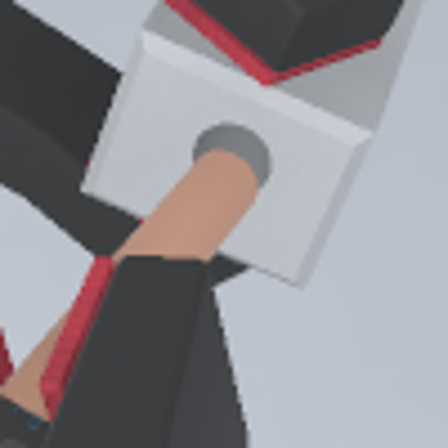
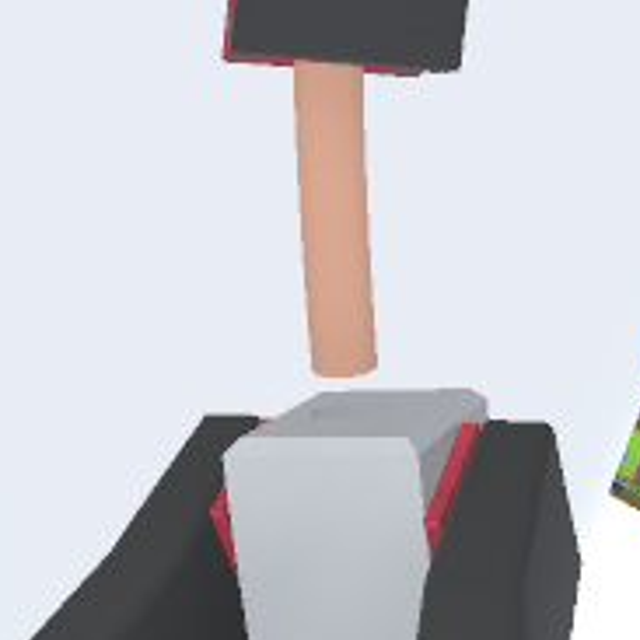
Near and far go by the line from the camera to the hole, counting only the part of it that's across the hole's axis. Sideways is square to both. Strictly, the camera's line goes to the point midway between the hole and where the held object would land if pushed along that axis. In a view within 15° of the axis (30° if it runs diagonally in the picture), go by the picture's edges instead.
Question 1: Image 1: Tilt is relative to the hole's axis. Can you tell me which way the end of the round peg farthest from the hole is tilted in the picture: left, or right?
Left
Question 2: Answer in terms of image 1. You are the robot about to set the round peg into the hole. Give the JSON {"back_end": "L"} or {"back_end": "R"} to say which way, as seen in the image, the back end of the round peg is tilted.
{"back_end": "L"}
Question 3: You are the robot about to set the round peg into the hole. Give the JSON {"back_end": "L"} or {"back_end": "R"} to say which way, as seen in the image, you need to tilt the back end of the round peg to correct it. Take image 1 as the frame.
{"back_end": "R"}
